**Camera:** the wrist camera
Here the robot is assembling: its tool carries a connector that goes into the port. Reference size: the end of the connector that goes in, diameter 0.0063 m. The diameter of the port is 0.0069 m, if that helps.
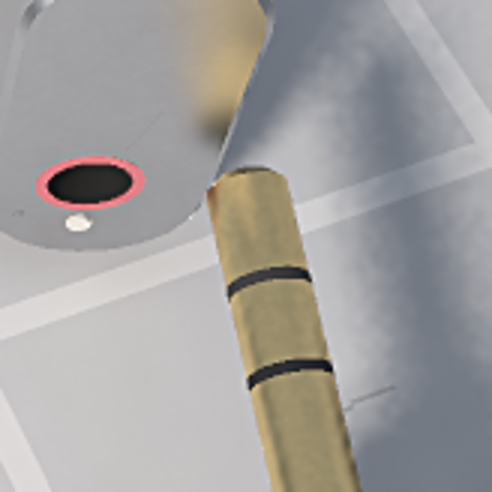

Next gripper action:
Swing the connector's back end 6 degrees left and 6 degrees toward the camera, pivoting on its leading end. Shift the connector 11.9 mm left and 1.8 mm away from the camera. Then guide it straight in.
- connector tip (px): (243, 178)
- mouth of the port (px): (89, 183)
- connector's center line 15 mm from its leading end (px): (285, 355)
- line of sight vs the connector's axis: 67 degrees
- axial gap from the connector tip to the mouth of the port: 1.9 mm
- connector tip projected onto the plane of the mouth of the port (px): (241, 157)
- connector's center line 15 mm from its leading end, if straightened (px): (263, 350)
